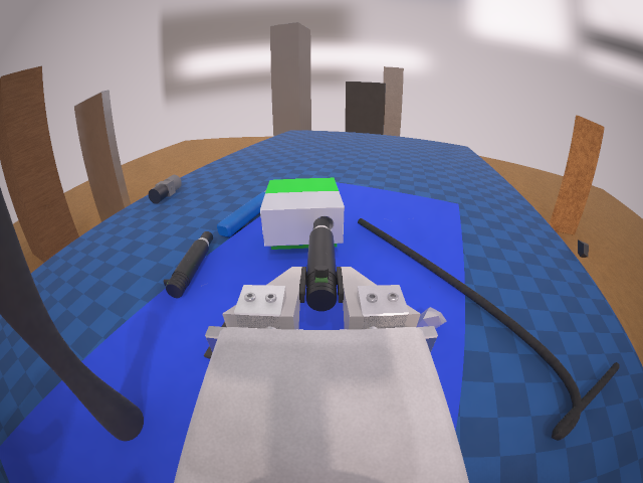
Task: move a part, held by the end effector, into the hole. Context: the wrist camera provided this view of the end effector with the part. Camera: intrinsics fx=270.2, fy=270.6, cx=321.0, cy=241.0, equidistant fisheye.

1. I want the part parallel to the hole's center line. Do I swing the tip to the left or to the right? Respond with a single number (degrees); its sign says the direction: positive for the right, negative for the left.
-4
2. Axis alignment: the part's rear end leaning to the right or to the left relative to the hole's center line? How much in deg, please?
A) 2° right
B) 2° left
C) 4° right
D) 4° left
D
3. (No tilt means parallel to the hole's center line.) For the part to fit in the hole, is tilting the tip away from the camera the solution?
No
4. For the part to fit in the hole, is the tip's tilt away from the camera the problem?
Yes
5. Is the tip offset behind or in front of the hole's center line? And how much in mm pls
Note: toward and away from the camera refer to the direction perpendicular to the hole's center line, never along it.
1 mm in front
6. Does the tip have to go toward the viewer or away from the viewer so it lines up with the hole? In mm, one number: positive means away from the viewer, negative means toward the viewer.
1
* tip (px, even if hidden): (321, 224)
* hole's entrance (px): (324, 224)
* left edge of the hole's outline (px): (315, 226)
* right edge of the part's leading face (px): (329, 223)
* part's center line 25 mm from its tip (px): (321, 242)
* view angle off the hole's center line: 28°
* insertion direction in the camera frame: [-0.07, -0.52, 0.85]
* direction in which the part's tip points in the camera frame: [0.00, -0.49, 0.87]
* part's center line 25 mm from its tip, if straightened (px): (324, 243)
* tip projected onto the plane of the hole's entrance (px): (321, 224)
